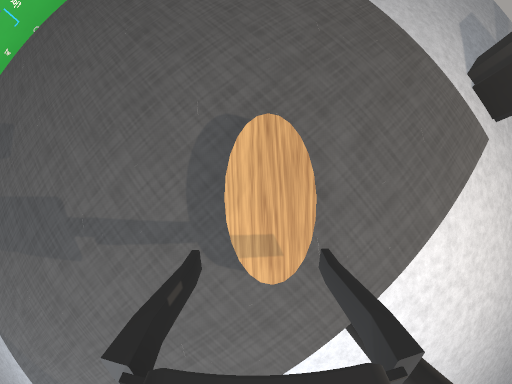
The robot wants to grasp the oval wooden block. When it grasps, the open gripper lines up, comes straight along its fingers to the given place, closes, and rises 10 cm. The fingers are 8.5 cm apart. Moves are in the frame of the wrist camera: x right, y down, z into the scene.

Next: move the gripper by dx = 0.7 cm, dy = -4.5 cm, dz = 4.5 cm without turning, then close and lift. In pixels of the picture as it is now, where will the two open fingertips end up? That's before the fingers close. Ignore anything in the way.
(219, 196) and (315, 195)

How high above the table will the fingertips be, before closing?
1.0 cm

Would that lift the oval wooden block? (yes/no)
yes

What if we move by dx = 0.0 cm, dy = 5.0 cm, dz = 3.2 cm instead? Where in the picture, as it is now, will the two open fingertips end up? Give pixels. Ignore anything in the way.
(211, 303) and (307, 301)

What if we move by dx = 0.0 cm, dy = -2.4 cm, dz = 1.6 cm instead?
(204, 224) and (315, 222)

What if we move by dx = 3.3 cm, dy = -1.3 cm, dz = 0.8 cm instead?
(247, 240) and (358, 236)

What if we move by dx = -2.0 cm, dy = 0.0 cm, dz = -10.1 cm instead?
(90, 327) and (336, 344)
